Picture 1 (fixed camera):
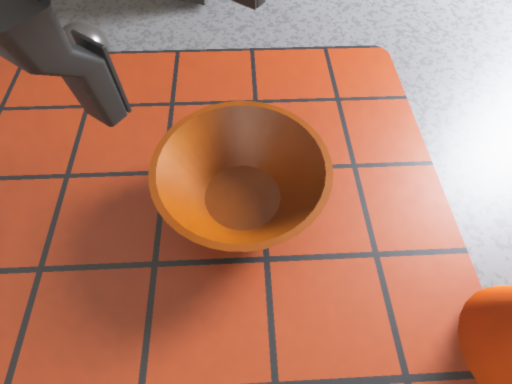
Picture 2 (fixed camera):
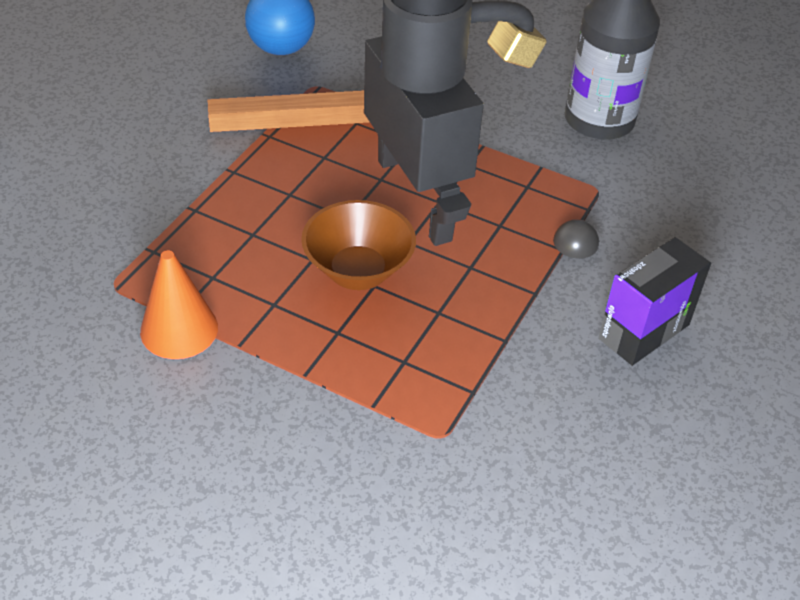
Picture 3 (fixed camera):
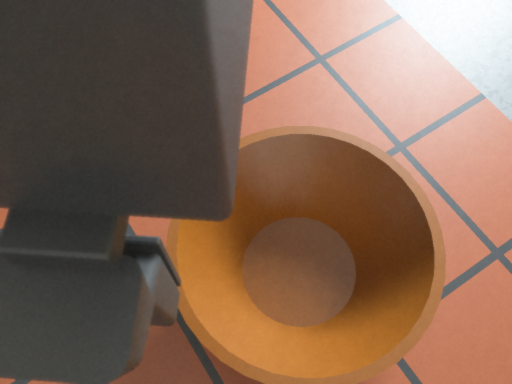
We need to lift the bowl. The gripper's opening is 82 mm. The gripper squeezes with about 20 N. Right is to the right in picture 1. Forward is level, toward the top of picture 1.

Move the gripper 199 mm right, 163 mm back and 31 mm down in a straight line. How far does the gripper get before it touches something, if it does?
All the way
